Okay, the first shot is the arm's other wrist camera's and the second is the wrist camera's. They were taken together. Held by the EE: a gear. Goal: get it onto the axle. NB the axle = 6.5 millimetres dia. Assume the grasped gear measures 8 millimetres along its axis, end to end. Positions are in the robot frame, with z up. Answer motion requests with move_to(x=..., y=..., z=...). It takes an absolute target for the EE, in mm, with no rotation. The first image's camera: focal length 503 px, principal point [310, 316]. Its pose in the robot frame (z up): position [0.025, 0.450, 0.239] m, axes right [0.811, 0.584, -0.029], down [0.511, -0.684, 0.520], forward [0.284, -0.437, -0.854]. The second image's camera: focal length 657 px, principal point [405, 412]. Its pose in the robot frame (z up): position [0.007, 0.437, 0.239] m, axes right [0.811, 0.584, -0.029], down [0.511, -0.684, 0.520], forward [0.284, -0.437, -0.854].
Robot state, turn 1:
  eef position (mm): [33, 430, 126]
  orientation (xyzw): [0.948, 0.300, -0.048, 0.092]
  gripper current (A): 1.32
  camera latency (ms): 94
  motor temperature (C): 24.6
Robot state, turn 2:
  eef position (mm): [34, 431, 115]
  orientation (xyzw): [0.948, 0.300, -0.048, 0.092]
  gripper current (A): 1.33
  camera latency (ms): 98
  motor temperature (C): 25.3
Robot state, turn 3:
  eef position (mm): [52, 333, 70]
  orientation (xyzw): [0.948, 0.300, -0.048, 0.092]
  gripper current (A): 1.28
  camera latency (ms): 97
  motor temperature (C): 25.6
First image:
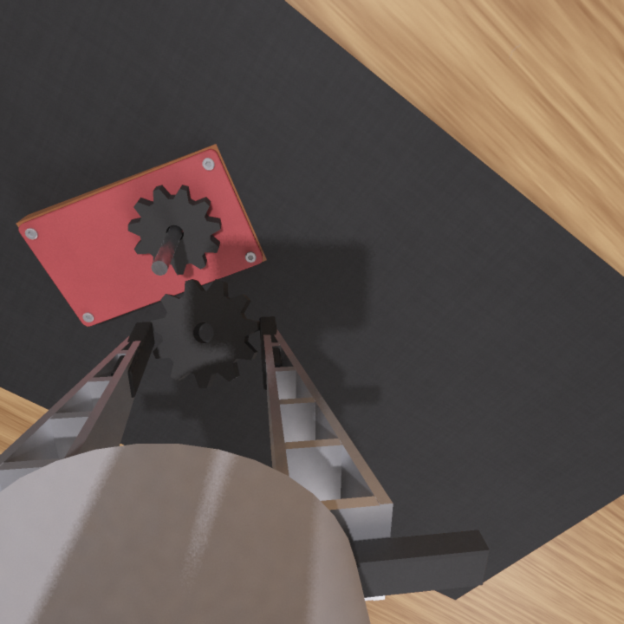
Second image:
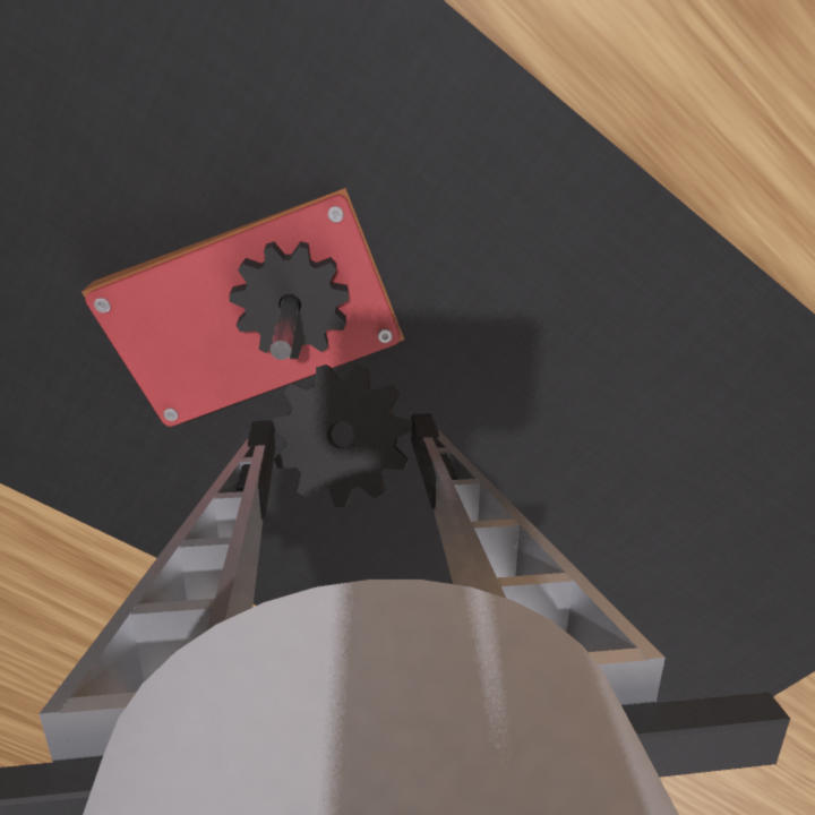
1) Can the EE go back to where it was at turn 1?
move_to(x=33, y=430, z=126)

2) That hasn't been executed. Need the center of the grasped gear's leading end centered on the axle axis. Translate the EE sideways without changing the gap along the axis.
move_to(x=23, y=341, z=71)

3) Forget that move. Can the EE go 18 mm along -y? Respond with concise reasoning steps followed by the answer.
Now at [52, 333, 70]
Move by [0, -18, 0]
x: 52 + 0 = 52
y: 333 - 18 = 315
z: 70 + 0 = 70
Final answer: move_to(x=52, y=315, z=70)
